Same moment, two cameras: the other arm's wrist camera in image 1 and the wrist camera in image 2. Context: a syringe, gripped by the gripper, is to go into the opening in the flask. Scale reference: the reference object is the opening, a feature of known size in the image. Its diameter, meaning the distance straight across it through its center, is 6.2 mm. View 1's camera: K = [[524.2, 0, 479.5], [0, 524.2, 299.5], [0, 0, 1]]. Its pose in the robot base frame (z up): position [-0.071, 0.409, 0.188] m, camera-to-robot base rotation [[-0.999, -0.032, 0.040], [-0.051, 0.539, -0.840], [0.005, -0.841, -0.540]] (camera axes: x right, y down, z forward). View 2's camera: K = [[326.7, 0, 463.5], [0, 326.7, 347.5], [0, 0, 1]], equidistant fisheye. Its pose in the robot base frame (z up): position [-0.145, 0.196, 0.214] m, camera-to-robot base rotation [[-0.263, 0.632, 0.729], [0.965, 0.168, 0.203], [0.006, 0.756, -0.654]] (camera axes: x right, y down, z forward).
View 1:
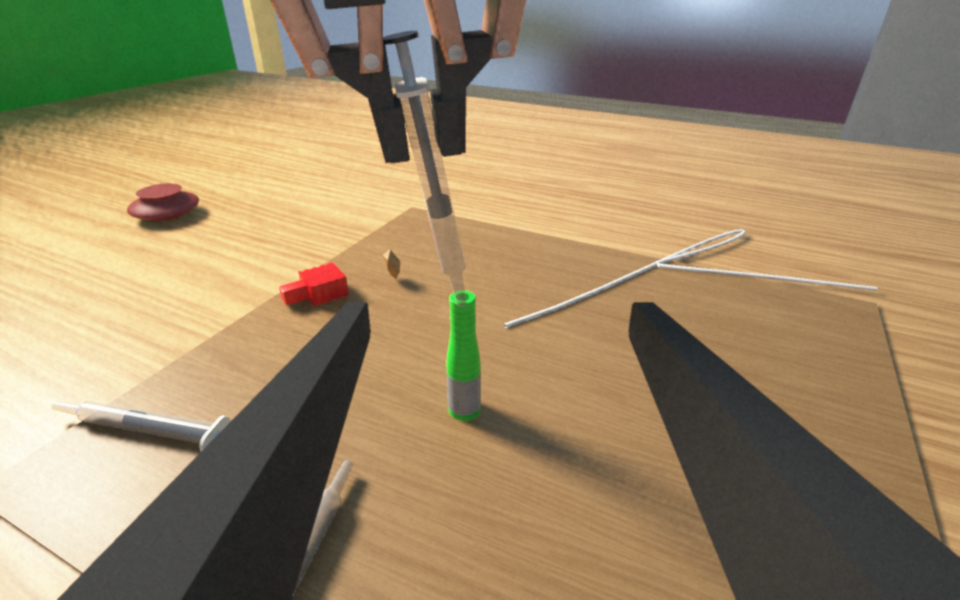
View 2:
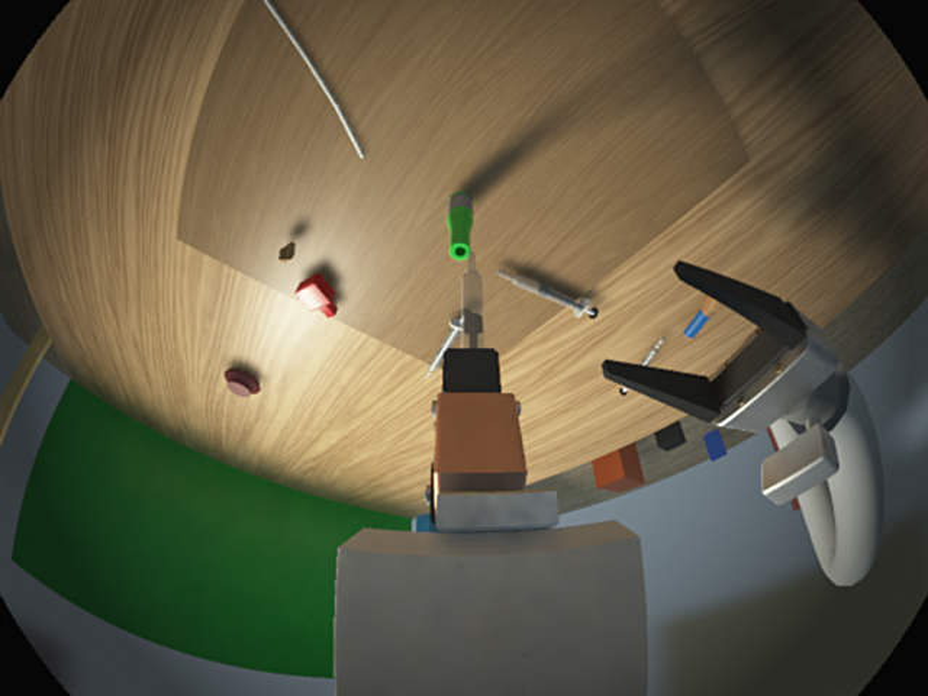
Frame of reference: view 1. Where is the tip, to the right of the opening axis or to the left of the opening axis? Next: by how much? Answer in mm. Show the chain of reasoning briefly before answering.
Tip at [462, 303], opening at [462, 296]
Gap along the axis ≈ 0.5 mm
Pushed straight in, it lands at [462, 304]
Its miss has a component of 0.7 px to the left
Scale that way ≈ 2.34 px/mm
Offset = 0.7 / 2.34 = 0.3 mm
So: 0.3 mm left

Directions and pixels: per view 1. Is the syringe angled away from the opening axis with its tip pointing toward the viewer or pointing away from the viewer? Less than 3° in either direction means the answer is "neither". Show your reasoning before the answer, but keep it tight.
If it were straight, the syringe would be seen about 57° from end-on
It's seen about 56° from end-on
Its back end leans 57 - 56 = 1° toward the viewer, so its tip points away from the viewer
So: neither

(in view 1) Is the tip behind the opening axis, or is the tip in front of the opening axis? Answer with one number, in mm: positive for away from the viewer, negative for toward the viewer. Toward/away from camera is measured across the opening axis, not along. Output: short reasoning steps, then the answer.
View 1: tip at [462, 303], opening at [462, 296]
View 2: tip at [471, 254], opening at [460, 251]
Let g be the gap along the axis, d the offset away from view 1's camera, and s the offset to the right in view 1
s ≈ -0.3 mm
In view 1 it looks -2.8 mm out along the axis: 0.84 g + 0.54 d = -2.8
In view 2 it looks 5.8 mm across the axis (right is positive): -0.99 d + 0.17 s = 5.8
Solving: g = 0.5 mm, d = -5.9 mm
So: -5.9

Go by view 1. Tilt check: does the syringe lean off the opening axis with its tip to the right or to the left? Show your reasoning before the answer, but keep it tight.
Tip at [462, 303]
50 mm back along its center line: [436, 193]
If it were straight, that would be at [460, 190]
The difference has a component of 23.8 px to the left
At about 2.71 px/mm, that's 23.8 / 2.71 = 8.8 mm
Its back end leans asin(8.8 / 50) = 10° that way, so its tip points to the right
So: right
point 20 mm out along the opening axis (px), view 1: [462, 255]
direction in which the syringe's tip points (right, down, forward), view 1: [0.17, 0.81, 0.56]
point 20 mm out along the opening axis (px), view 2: [460, 273]
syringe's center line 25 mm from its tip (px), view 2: [472, 289]
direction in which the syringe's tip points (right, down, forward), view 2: [0.00, -0.86, 0.51]
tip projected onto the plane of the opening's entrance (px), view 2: [471, 253]
